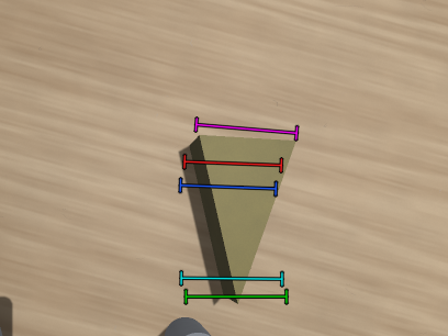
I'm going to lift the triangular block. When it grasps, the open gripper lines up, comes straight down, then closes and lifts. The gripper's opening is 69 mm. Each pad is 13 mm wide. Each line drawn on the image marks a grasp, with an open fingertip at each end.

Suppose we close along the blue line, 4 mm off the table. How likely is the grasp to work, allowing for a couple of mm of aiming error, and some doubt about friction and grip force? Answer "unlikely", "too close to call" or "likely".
likely
